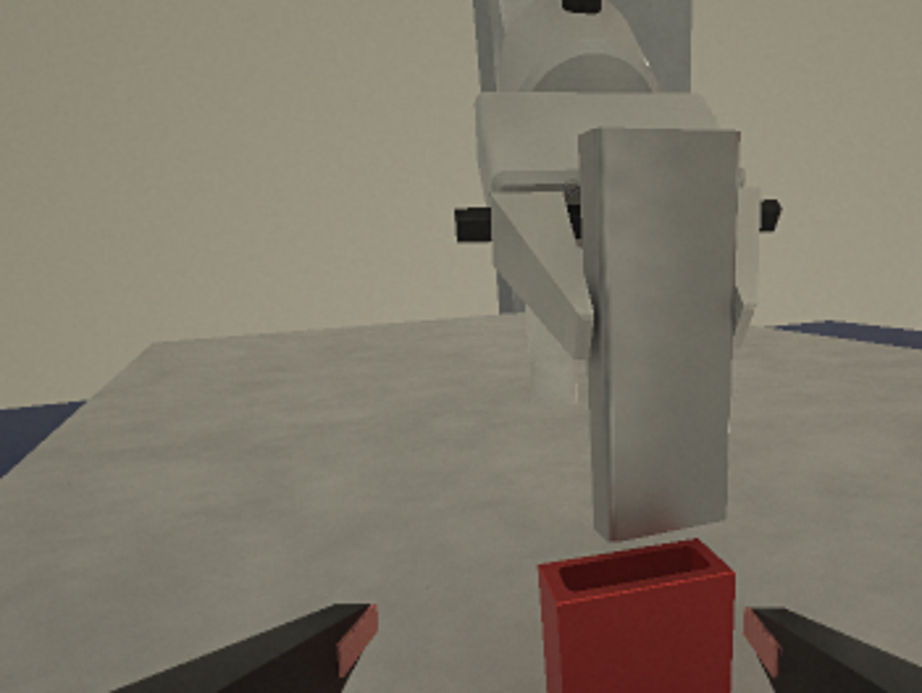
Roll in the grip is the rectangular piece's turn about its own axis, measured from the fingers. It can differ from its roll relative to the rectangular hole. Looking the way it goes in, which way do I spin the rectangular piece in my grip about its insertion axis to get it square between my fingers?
Clockwise
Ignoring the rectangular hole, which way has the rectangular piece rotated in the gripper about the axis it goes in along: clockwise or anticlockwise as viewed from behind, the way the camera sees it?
anticlockwise
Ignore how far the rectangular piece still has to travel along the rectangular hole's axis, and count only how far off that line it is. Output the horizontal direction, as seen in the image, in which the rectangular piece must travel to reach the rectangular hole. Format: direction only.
left
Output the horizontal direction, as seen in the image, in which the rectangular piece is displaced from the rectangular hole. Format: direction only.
right
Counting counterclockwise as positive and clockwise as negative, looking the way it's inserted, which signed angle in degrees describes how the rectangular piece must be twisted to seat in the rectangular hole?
-5°
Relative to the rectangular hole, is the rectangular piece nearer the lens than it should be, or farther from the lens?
Farther
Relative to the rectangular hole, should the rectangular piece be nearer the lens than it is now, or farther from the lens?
Nearer
